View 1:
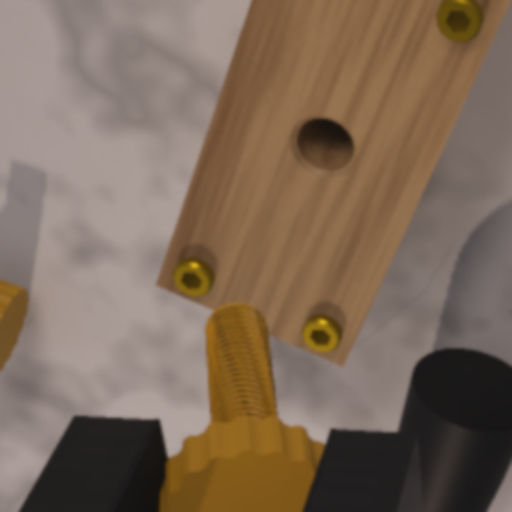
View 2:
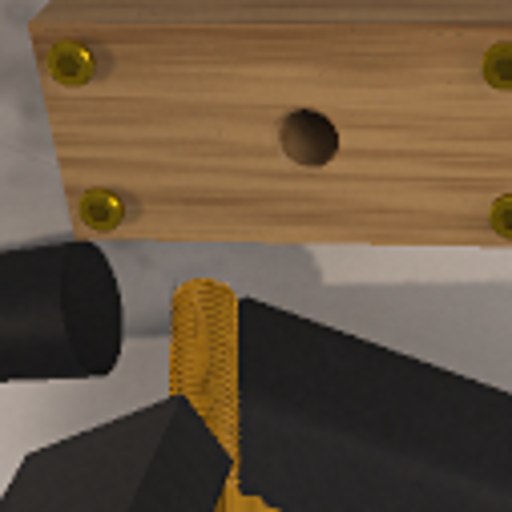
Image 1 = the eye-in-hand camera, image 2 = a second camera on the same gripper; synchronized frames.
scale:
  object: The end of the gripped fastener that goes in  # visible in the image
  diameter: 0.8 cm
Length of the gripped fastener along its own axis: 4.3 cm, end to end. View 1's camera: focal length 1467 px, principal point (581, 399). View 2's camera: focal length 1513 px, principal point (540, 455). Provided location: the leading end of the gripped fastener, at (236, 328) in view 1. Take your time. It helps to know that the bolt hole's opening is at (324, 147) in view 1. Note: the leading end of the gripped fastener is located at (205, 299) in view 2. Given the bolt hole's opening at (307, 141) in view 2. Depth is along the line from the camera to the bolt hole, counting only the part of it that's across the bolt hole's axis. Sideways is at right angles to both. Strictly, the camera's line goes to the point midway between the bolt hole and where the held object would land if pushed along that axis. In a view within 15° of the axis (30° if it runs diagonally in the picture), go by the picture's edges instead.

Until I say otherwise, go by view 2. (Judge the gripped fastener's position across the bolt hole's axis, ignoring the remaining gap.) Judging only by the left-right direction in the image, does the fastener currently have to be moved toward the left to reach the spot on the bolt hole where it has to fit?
No

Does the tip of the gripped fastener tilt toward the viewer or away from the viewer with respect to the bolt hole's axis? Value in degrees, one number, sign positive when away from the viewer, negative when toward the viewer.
-8

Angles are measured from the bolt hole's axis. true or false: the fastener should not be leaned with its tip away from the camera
false

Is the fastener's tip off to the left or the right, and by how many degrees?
The left, 19°

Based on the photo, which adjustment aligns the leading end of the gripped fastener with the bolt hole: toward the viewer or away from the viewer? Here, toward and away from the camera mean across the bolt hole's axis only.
Toward

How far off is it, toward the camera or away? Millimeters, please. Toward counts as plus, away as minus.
-2.5 mm
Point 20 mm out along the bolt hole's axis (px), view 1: (288, 211)
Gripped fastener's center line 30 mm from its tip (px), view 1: (247, 457)
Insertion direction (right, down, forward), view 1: [0.12, -0.59, 0.80]
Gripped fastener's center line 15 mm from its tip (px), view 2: (203, 392)
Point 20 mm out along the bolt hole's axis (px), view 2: (275, 200)
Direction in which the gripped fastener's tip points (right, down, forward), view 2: [-0.13, -0.77, 0.62]
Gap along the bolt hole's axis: 45.5 mm
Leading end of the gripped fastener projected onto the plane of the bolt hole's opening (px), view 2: (290, 148)
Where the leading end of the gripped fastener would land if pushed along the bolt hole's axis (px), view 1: (325, 164)

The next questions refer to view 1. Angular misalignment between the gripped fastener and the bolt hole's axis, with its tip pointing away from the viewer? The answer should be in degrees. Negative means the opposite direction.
14

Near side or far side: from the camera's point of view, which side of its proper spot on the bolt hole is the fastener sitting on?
Far side

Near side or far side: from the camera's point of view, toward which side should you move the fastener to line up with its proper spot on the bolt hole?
Near side
